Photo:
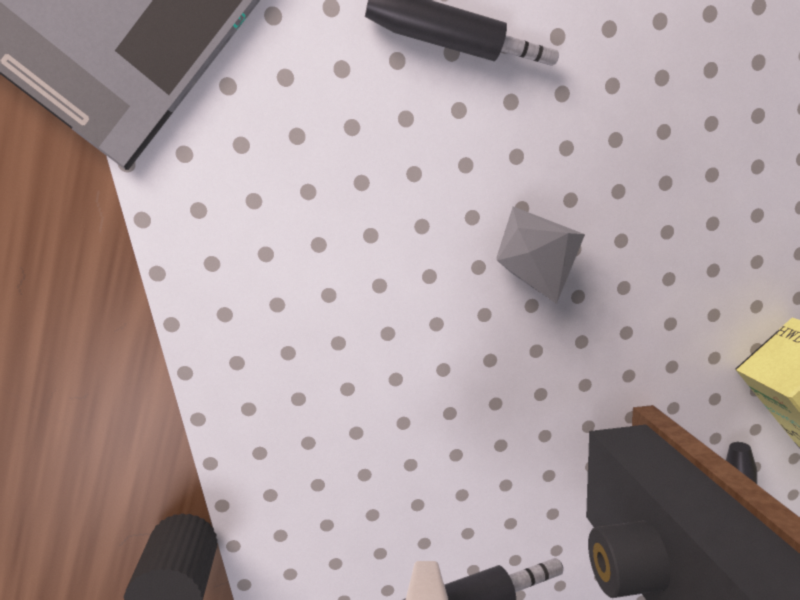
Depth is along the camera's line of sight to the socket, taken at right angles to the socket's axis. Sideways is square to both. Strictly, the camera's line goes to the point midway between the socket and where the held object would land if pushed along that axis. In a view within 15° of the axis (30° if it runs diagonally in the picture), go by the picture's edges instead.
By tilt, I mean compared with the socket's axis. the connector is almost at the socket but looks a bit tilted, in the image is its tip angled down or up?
its tip is angled up.
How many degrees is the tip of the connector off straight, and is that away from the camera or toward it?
12°, away from the camera
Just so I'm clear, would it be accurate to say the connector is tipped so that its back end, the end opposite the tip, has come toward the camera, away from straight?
Yes
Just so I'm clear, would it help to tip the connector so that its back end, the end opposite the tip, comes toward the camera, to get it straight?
No
